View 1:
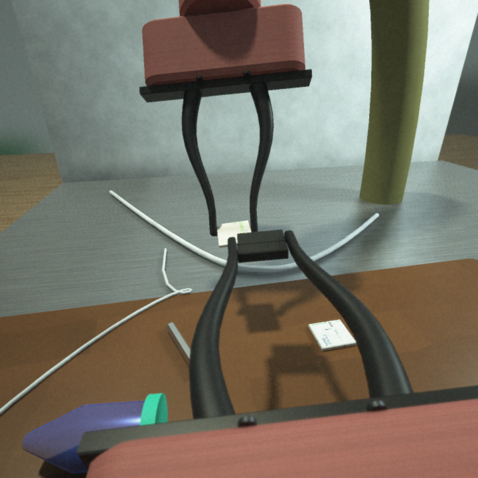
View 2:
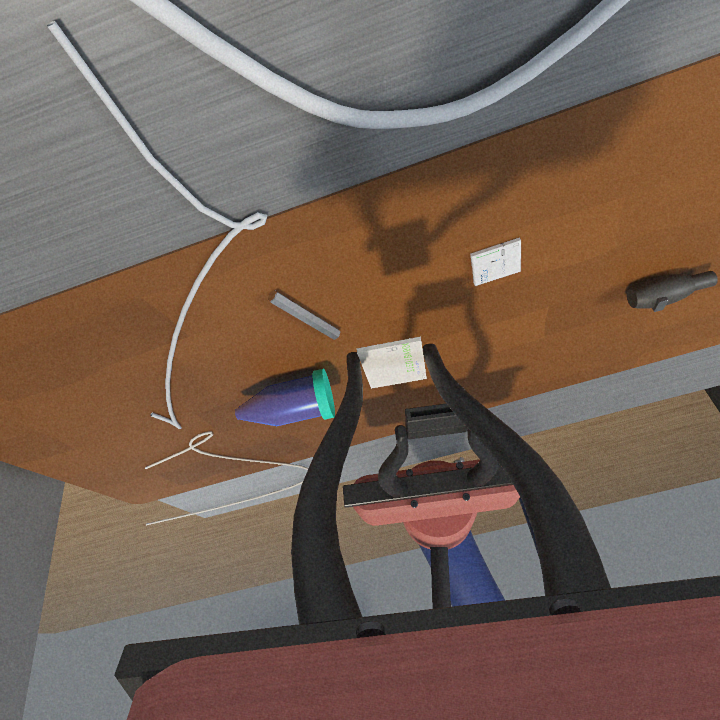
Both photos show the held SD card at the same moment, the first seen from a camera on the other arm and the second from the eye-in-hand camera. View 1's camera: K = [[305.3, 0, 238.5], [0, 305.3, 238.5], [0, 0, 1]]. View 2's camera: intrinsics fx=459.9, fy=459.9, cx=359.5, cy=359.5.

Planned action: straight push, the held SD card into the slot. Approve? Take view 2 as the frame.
No. Swing the held SD card's rear end 5 degrees to the right, pivoting on its leading end. Move the held SD card 17.6 mm to the right and 8.2 mm nearer to the camera. Then push it straight in.
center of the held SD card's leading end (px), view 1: [236, 244]
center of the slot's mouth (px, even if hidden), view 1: [259, 235]
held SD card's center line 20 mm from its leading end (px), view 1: [233, 230]
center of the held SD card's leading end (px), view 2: [398, 381]
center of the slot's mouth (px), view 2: [438, 411]
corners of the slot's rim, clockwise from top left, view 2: [410, 412], [465, 404], [466, 410], [410, 417]
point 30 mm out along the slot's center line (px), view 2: [442, 381]
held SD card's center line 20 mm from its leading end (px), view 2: [392, 359]
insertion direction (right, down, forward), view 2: [0.10, 0.48, 0.87]
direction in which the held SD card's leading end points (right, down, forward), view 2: [0.19, 0.47, 0.86]
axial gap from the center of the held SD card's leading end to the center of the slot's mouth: 10.9 mm
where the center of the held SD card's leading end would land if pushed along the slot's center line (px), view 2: [399, 392]
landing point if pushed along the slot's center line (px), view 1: [236, 253]

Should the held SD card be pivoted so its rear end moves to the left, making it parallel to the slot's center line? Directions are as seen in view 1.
no
